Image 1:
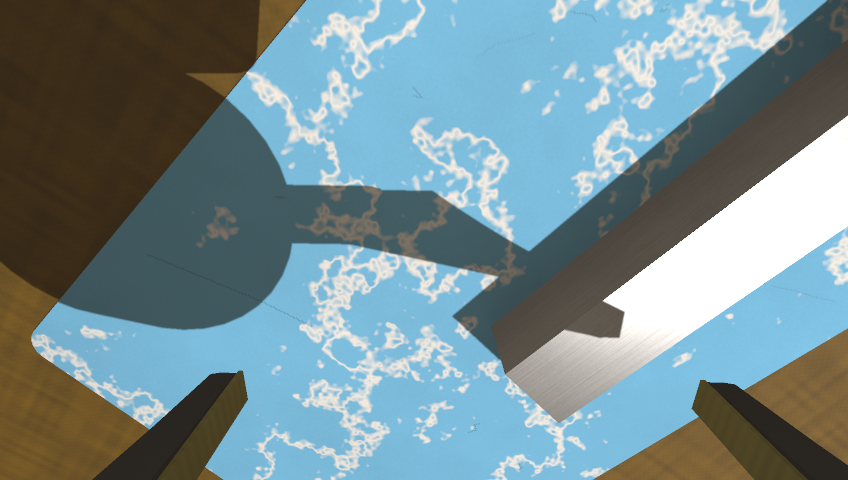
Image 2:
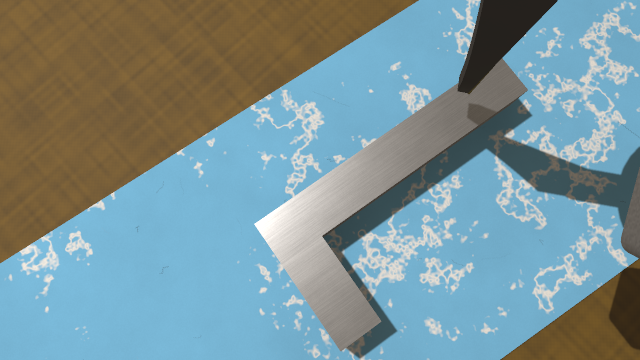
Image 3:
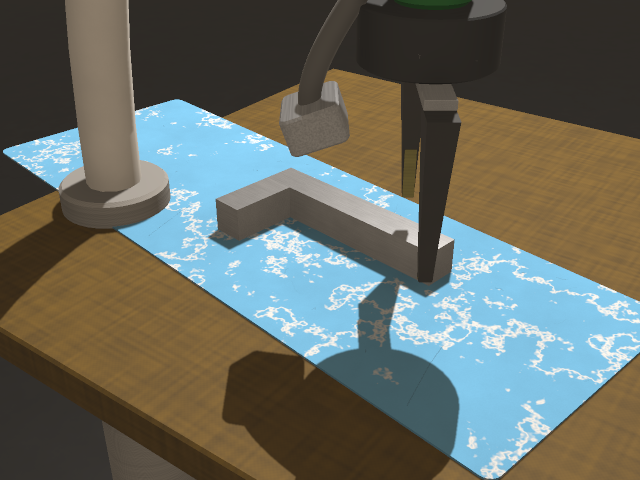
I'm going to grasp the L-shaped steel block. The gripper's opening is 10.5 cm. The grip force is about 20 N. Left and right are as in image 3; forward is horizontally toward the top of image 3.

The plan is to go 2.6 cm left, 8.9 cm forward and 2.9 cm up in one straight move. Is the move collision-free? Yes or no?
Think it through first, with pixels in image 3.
Path of the gripper's tip: (415, 234) to (370, 140)
Height above the table: 5.0 cm to 7.9 cm
Nothing is in the way.
Answer: Yes
